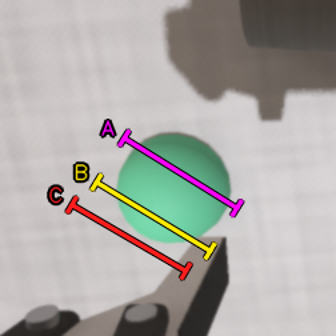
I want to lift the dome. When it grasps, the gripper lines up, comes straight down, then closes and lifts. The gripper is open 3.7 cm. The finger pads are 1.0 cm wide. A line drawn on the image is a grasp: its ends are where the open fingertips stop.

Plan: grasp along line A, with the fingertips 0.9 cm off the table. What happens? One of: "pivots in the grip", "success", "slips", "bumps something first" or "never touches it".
slips
